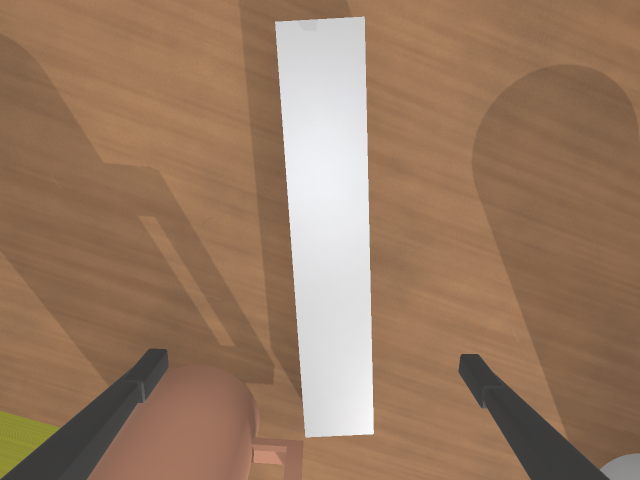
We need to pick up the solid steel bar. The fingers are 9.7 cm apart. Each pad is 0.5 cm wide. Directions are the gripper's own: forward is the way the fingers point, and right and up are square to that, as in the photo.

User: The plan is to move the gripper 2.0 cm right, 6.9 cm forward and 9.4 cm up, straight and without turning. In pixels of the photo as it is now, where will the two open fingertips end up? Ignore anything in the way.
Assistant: [256, 90] and [468, 95]

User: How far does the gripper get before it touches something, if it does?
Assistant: All the way

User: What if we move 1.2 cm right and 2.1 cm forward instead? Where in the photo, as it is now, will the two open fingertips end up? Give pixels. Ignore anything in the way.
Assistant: [221, 330] and [470, 334]
